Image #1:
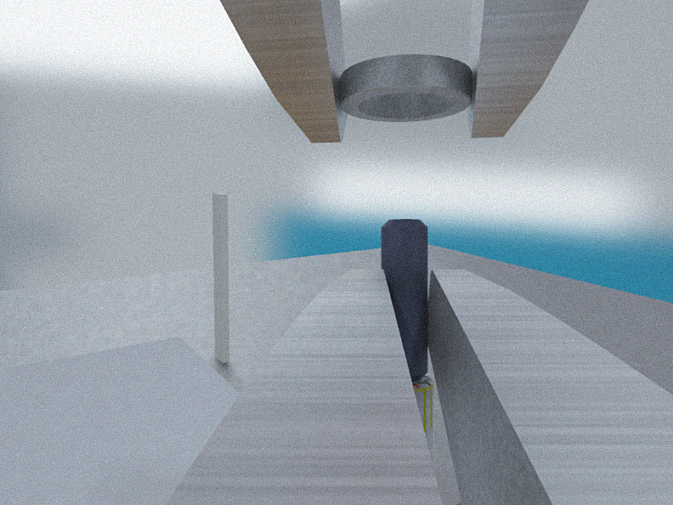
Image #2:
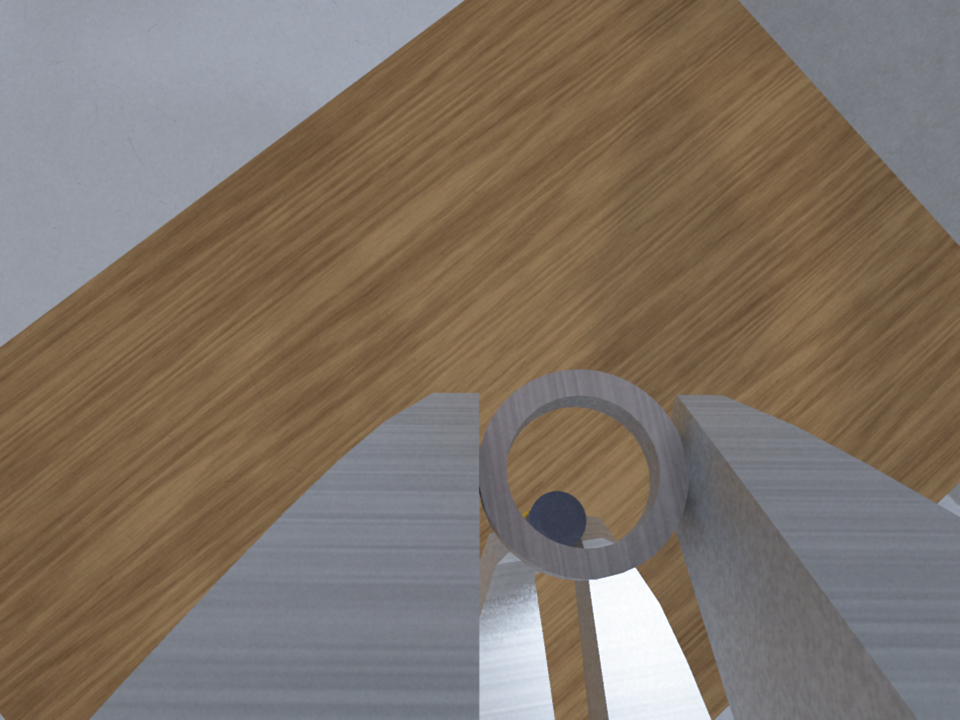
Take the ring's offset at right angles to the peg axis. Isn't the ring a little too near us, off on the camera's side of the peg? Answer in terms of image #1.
No
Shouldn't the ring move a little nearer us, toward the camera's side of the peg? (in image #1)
Yes
